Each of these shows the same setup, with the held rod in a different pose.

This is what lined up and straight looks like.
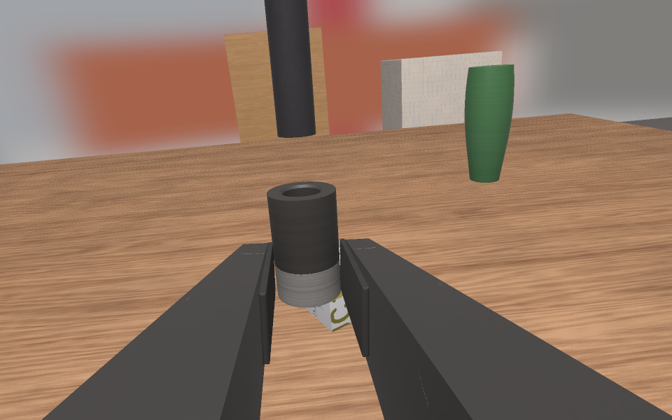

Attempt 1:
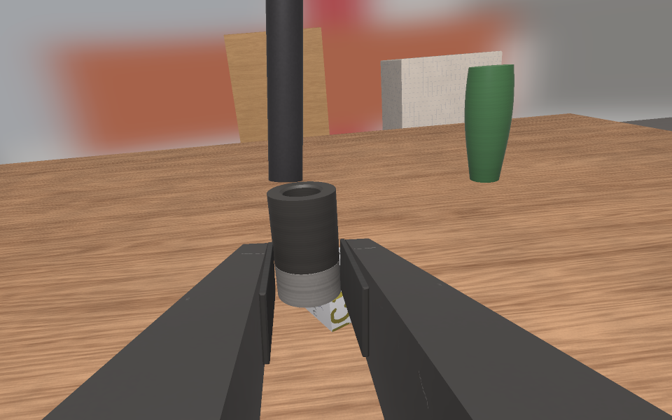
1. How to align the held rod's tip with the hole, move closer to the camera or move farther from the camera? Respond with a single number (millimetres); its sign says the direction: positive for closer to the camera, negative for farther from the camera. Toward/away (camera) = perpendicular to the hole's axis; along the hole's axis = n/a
10

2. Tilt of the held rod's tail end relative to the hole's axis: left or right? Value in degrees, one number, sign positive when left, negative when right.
-5

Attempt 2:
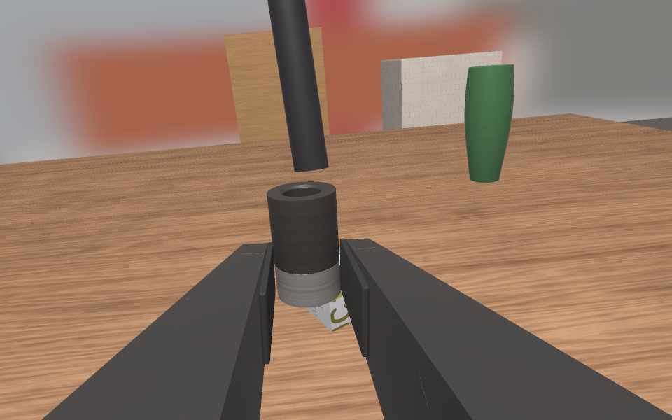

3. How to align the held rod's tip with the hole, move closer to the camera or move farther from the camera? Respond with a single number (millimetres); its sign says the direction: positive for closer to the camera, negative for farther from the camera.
8

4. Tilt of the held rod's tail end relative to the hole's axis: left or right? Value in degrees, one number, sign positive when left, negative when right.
4

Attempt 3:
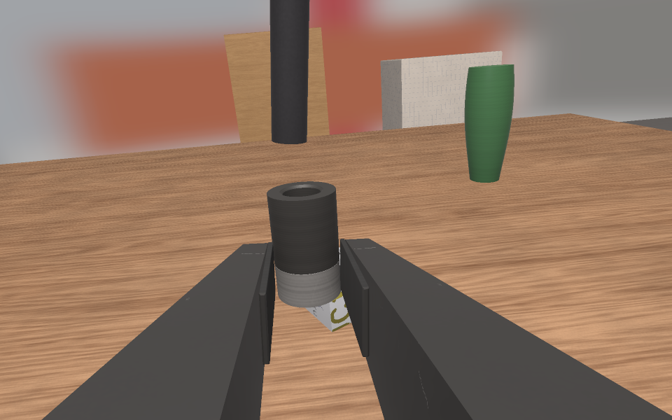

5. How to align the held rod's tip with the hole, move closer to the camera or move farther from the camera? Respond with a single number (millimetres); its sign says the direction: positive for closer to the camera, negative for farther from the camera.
10

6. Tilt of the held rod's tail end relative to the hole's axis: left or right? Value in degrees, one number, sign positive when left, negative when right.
-5

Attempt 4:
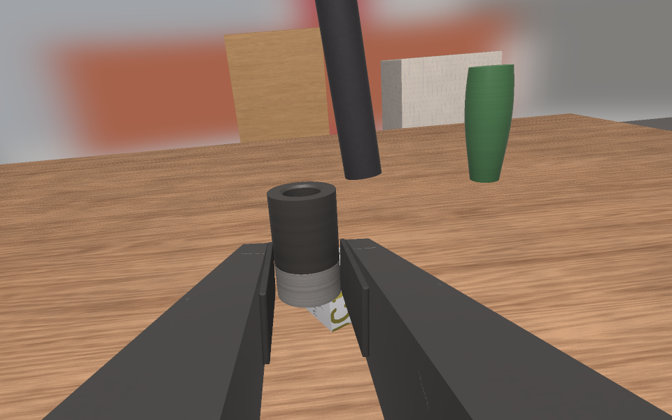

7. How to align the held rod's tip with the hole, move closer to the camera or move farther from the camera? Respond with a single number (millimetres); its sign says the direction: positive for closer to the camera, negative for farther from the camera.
1

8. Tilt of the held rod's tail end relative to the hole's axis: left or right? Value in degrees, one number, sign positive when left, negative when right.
7

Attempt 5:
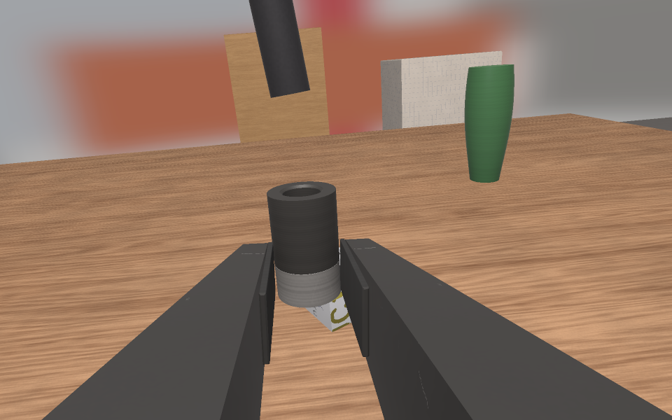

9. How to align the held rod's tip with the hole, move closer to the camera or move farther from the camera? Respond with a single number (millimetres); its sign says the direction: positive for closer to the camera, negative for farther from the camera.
-2

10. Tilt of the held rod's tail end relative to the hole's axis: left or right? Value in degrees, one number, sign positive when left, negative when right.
7

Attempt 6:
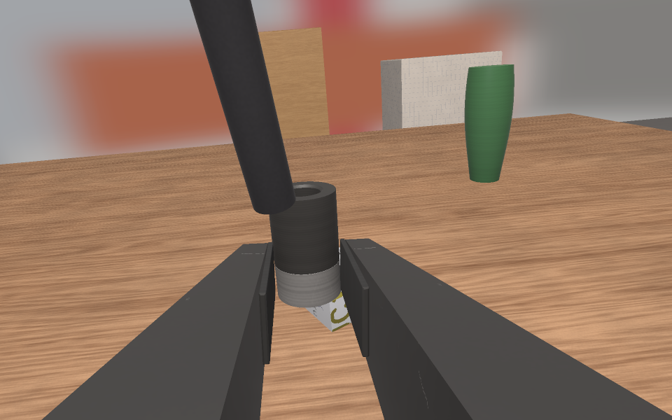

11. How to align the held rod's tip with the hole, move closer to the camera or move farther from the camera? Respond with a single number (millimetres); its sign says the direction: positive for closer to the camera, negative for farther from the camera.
-18

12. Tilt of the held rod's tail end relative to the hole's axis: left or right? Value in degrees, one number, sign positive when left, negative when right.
7

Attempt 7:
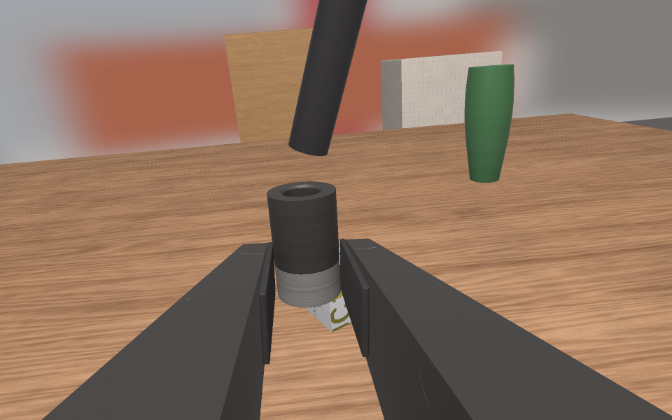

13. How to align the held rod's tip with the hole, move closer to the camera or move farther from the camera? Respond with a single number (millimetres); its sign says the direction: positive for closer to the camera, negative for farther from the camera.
-7

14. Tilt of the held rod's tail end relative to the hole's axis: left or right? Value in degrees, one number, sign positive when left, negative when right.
-17
